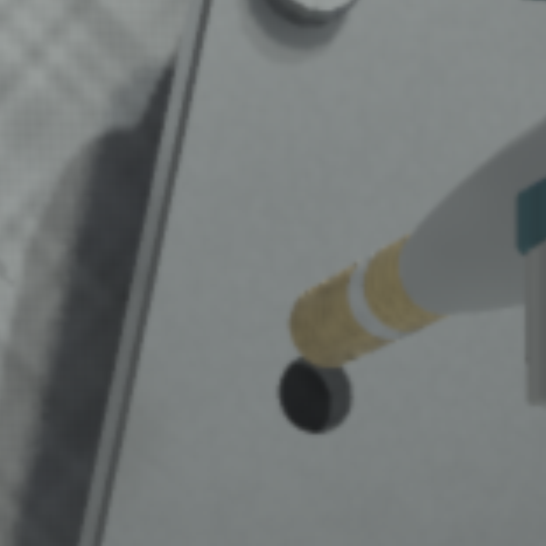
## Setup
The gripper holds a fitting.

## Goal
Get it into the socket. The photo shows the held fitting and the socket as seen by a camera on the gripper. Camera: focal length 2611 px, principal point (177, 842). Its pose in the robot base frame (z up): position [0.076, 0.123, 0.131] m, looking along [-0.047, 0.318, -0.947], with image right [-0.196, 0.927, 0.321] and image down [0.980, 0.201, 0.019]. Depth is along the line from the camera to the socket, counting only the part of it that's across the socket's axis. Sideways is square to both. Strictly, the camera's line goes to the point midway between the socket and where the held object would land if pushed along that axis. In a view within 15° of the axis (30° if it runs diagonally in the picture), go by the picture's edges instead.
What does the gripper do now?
Move the fitting 3.0 mm down in the image and 6.0 mm away from the camera. Then guide it straight in.

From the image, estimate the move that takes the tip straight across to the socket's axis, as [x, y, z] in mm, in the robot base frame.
[-1.0, 6.6, 0.0]

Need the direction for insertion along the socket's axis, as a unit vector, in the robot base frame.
[0.00, 0.00, -1.00]

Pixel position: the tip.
(326, 327)

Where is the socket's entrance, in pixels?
(315, 394)

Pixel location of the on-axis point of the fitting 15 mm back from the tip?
(453, 262)

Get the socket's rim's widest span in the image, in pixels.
80 px

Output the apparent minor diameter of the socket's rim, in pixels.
73 px

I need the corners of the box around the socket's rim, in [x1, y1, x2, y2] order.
[278, 354, 352, 433]

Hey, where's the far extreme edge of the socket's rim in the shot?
(349, 379)

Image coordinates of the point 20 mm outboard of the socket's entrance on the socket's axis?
(465, 336)

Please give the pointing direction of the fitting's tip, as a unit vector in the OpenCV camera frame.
[-0.32, 0.00, 0.95]

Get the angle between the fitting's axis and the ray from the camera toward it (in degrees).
24.7°

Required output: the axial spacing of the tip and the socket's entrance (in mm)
18.1 mm

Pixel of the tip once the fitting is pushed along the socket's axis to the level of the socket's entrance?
(205, 381)
